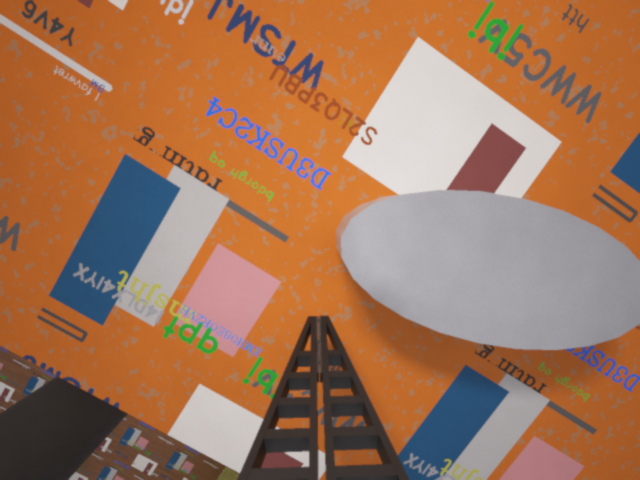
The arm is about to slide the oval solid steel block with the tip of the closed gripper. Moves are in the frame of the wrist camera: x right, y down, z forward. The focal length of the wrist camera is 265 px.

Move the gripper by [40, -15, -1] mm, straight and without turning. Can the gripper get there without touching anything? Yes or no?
No

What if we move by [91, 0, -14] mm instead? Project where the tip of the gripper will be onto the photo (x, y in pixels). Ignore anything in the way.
[521, 329]

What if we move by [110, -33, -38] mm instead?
[625, 261]
